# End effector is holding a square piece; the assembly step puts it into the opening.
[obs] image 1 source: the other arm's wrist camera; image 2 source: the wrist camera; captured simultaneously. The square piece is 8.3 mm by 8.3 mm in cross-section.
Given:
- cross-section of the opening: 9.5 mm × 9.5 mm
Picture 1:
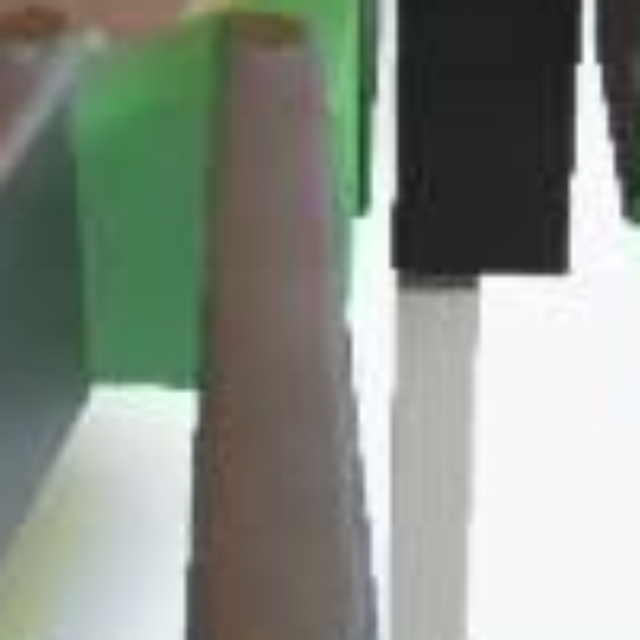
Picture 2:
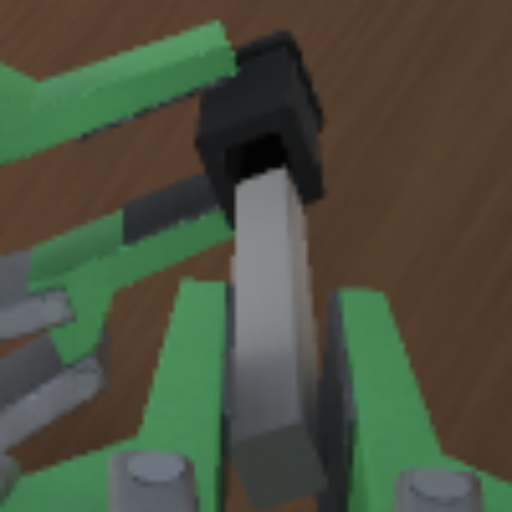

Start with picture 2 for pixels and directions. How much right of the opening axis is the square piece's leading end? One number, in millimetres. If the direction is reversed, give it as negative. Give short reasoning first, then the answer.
Tip at (269, 199), opening at (260, 168)
Gap along the axis ≈ 4.6 mm
Pushed straight in, it lands at (269, 189)
Its miss has a component of 9.1 px right
Scale that way ≈ 6.31 px/mm
Offset = 9.1 / 6.31 = 1.4 mm
Answer: 1.4

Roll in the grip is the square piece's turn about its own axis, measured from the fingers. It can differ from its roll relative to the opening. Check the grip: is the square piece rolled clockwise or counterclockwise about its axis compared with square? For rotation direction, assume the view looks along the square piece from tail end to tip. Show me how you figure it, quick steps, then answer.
Across its tip, its midline runs from (244, 208) to (295, 189)
Square in the fingers, that would run from (243, 197) to (296, 200)
So it's rolled about 25° counterclockwise
Answer: counterclockwise

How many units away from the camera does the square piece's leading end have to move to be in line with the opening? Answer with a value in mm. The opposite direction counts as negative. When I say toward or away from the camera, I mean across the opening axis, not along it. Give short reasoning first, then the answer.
Picture 2: tip at (269, 199), opening at (260, 168)
Picture 1: tip at (437, 266), opening at (477, 227)
Let g be the gap along the axis, d the offset away from picture 2's camera, and s the offset to the right in picture 2
s ≈ 1.4 mm
In picture 2 it looks 4.7 mm out along the axis: 0.31 g + 0.95 d - 0.01 s = 4.7
In picture 1 it looks 3.9 mm out along the axis: 0.85 g + 0.2 d - 0.48 s = 3.9
Solving: g = 4.6 mm, d = 3.5 mm
Answer: -3.5
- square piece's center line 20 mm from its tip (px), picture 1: (432, 437)
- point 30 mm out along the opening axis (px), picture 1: (467, 485)
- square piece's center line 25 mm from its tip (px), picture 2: (271, 258)
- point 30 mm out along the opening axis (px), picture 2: (260, 237)
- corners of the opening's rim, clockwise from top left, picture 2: (221, 152), (278, 131), (299, 185), (243, 205)
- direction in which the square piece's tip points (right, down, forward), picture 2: [0.03, -0.40, 0.92]
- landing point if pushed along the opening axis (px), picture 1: (439, 225)
